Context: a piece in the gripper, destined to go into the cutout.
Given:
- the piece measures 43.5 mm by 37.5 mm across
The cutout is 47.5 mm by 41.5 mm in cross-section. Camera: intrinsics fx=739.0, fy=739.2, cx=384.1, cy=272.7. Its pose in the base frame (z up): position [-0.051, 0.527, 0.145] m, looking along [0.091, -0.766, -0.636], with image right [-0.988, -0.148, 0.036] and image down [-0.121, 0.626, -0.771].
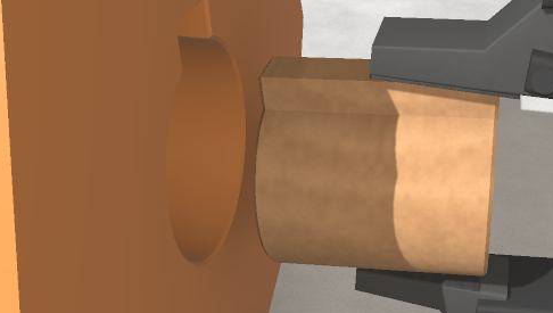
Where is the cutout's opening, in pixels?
(211, 153)
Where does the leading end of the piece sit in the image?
(278, 175)
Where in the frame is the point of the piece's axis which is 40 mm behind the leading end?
(464, 185)
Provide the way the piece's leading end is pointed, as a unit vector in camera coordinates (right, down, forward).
[-0.99, -0.07, 0.13]
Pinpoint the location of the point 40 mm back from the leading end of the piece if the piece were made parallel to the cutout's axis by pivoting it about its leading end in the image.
(464, 196)
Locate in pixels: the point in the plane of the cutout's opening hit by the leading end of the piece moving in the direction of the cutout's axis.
(242, 171)
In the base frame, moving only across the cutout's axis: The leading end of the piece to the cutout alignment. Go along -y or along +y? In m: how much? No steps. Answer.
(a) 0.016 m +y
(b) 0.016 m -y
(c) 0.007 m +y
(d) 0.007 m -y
a
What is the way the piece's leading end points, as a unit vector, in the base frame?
[1.00, 0.01, -0.06]
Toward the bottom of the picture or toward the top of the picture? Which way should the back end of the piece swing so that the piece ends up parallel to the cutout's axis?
down
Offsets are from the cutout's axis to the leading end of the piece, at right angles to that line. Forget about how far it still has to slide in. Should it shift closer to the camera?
Yes
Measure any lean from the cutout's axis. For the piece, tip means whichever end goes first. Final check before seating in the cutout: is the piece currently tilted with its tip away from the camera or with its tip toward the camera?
It is tilted with its tip 2° away from the camera.
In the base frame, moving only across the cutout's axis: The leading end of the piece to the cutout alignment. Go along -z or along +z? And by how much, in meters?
+z, 0.014 m
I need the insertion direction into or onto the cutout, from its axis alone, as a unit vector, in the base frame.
[1.00, 0.00, 0.00]
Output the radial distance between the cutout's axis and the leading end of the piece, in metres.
0.021 m
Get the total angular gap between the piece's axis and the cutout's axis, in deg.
4 deg
